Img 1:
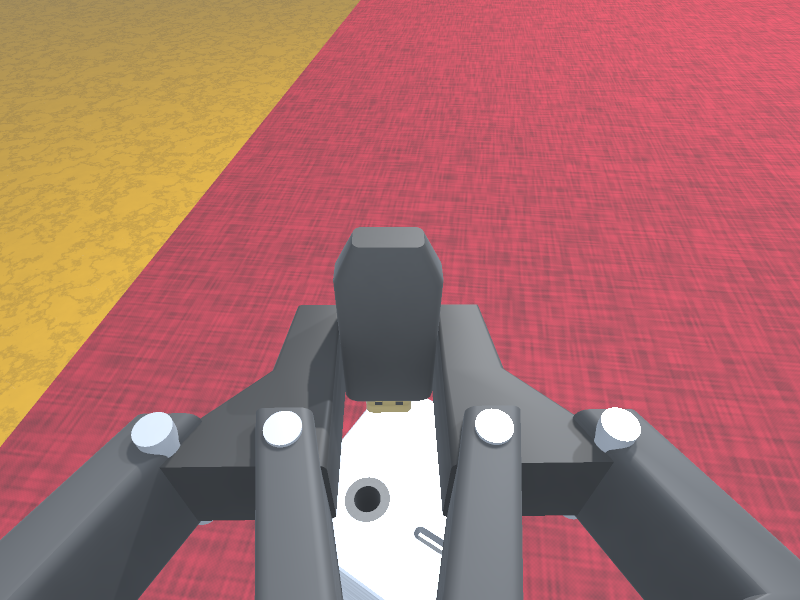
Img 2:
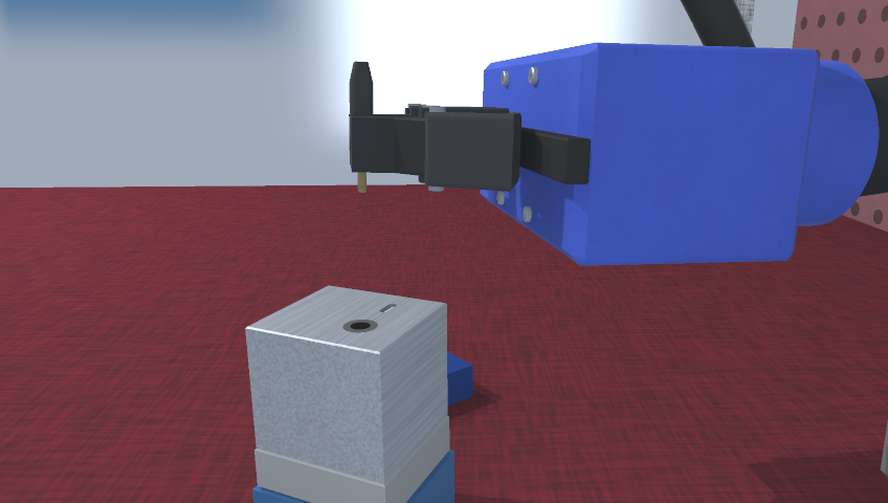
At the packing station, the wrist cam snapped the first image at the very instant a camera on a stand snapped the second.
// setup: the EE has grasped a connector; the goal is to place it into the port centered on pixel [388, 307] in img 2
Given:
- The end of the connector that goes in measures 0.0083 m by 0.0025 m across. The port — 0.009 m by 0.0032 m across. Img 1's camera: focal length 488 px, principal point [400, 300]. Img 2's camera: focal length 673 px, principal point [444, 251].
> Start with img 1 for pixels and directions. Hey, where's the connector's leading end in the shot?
[389, 407]
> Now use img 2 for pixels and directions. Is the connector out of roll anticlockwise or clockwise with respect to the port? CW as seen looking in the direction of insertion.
anticlockwise
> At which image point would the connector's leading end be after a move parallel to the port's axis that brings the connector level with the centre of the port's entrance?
[367, 317]
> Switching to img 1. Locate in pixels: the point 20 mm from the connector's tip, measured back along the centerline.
[388, 337]
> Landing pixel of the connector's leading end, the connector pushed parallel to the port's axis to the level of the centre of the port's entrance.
[396, 508]
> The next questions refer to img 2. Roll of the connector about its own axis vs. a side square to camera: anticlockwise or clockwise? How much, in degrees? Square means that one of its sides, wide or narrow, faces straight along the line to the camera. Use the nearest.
2.3° anticlockwise
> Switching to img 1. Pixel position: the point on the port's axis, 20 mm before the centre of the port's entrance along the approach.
[433, 502]
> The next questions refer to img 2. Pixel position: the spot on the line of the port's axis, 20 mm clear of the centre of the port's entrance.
[386, 252]
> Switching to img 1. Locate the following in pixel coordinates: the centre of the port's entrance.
[431, 540]
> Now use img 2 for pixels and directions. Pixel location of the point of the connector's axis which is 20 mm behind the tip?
[361, 127]
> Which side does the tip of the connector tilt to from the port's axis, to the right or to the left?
left
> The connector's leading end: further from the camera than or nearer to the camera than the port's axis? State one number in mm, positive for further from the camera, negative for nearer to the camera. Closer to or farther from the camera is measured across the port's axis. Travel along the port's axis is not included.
-8.5
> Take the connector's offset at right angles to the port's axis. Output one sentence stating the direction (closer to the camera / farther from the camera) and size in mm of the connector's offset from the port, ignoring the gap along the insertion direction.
The connector is 8.5 mm closer to the camera.
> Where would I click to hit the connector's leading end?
[362, 191]
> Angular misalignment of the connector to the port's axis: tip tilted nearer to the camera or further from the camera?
nearer
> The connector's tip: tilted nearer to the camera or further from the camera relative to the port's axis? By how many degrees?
2.3° nearer
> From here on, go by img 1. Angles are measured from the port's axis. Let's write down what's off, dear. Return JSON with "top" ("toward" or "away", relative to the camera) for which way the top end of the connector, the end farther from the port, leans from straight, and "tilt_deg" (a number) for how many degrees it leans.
{"top": "toward", "tilt_deg": 1.7}
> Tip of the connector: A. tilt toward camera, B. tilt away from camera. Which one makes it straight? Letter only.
A
